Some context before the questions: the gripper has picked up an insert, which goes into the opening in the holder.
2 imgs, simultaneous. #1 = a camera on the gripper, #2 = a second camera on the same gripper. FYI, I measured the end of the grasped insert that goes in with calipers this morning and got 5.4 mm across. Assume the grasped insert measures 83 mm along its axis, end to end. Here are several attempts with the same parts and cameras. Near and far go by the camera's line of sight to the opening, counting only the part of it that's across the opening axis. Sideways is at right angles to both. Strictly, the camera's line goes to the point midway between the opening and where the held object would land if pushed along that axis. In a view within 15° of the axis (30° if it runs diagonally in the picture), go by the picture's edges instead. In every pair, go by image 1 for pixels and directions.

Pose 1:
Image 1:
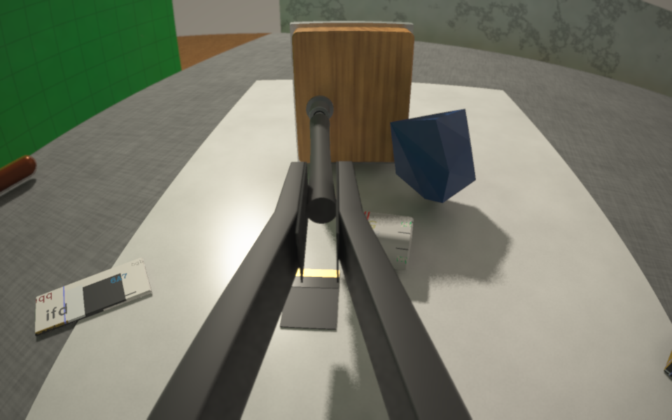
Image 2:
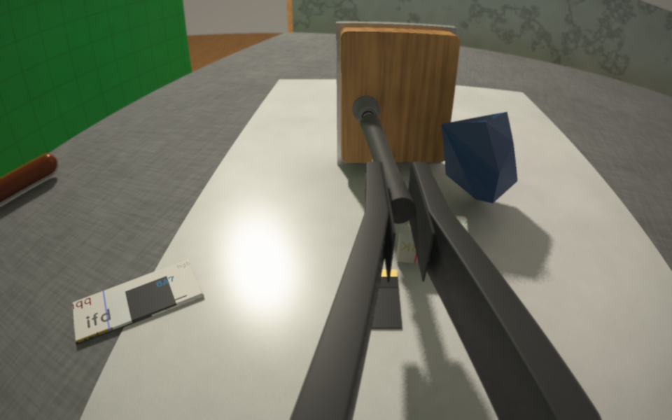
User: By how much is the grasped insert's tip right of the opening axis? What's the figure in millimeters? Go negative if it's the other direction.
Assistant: 0.2
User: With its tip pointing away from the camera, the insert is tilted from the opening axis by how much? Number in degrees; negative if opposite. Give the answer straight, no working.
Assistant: 2.7

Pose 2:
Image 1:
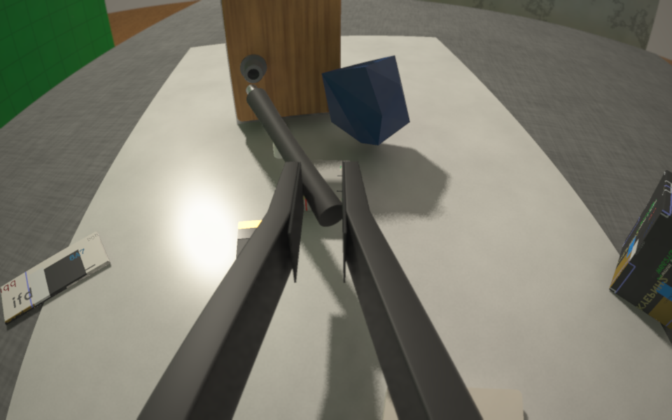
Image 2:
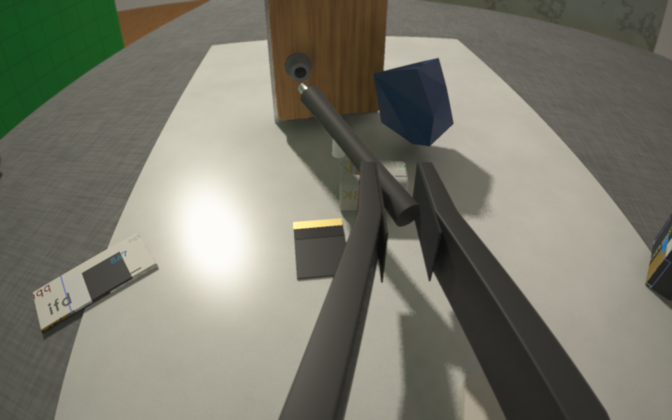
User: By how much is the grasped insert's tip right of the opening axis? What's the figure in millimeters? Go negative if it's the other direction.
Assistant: -0.9
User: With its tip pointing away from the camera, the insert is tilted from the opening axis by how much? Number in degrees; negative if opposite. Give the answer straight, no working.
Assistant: -5.4

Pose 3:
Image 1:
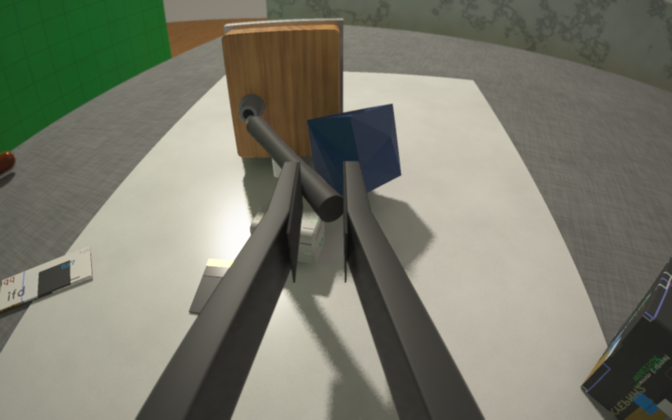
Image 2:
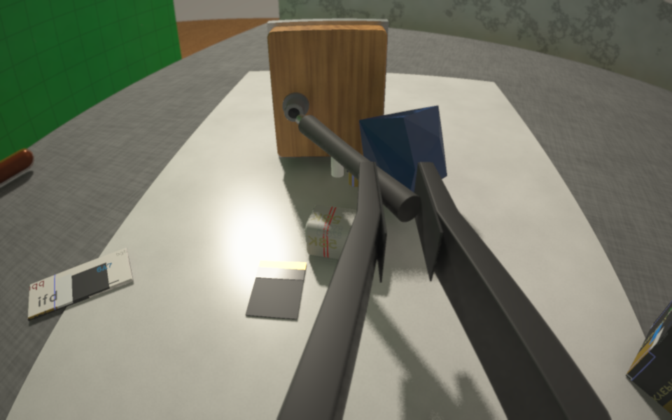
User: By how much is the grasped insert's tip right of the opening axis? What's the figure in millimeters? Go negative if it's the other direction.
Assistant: 2.6
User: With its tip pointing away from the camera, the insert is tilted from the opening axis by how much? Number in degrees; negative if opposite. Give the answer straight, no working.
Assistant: 17.0

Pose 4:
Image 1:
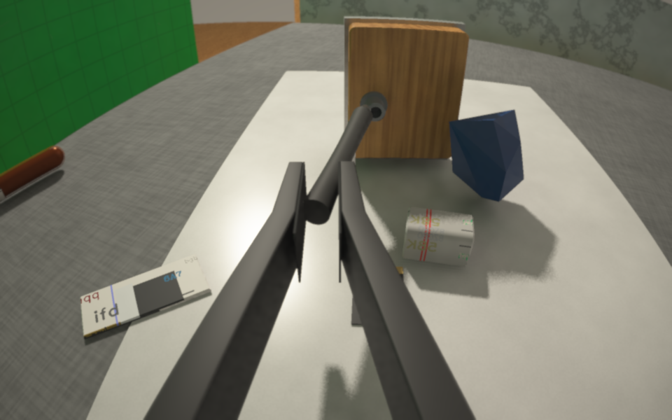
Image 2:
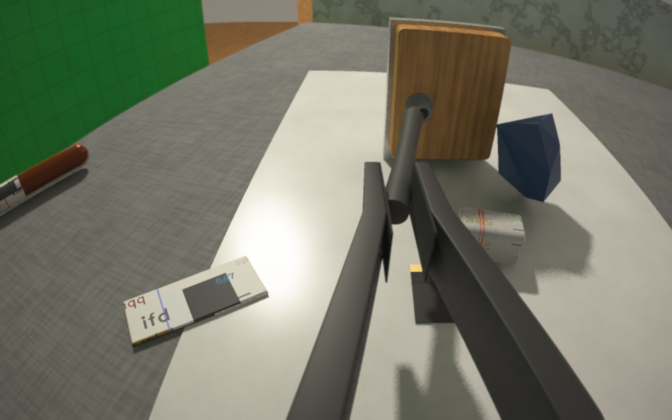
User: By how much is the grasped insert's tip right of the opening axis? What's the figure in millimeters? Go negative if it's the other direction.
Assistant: -4.4
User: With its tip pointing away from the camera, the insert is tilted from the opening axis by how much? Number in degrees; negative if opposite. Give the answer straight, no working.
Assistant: 3.4

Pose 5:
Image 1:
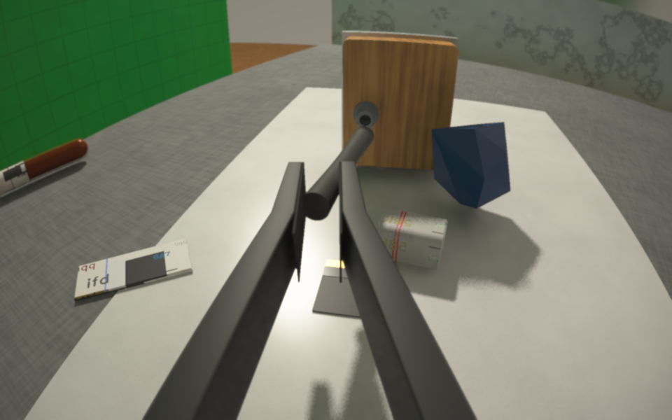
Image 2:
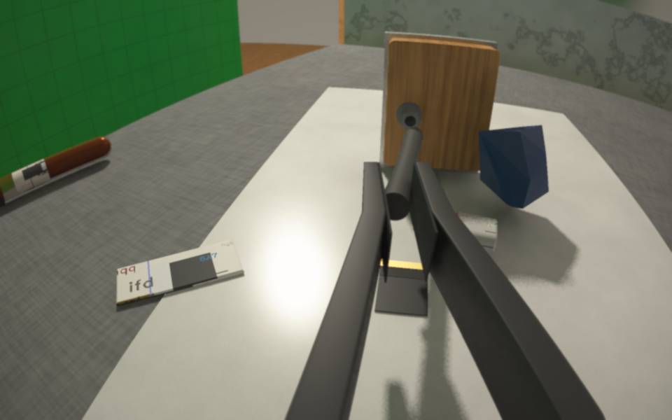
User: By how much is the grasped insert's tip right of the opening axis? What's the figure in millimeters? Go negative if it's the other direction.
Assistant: 1.7
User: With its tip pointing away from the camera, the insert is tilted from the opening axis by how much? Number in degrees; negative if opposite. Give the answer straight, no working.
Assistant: 4.8
